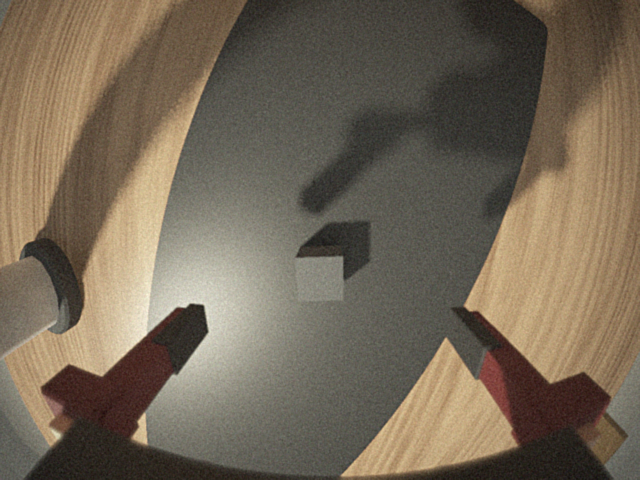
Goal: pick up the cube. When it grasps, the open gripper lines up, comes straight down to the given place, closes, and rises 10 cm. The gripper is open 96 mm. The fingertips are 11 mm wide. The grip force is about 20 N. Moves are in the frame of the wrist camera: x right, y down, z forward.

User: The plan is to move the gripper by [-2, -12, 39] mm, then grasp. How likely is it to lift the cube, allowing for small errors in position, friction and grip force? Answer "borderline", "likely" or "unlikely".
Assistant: borderline

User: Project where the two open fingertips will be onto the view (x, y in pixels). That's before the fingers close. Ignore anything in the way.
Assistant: [230, 277] and [413, 279]
